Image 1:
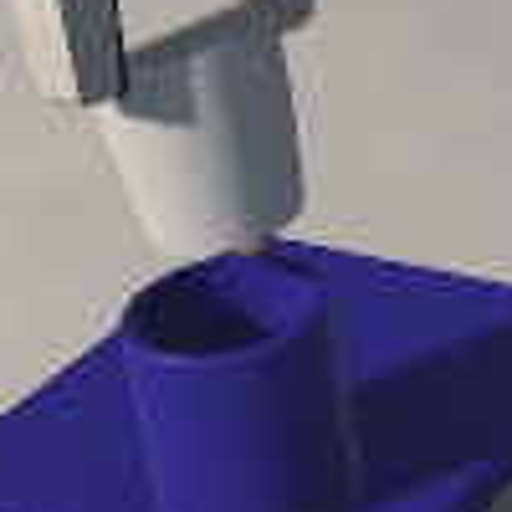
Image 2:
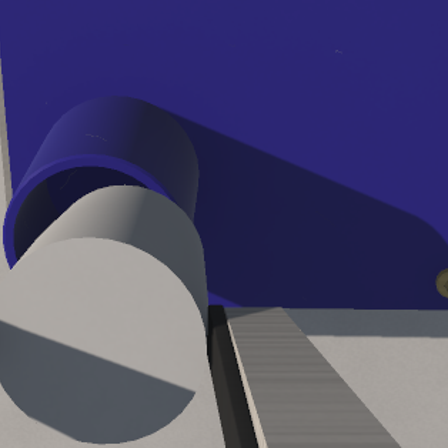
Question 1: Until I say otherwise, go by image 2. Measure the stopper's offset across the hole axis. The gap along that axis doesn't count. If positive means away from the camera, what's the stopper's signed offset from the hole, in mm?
-3.9 mm
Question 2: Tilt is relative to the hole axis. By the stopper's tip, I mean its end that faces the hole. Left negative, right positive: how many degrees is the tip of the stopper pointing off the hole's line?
2.5°
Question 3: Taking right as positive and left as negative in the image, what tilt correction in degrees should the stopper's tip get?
-2.5°
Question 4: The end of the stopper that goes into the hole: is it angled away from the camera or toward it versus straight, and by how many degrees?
Away from the camera, 3.5°
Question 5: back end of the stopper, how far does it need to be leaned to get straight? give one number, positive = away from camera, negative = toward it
+3.5°
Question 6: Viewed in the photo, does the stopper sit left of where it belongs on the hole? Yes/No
No
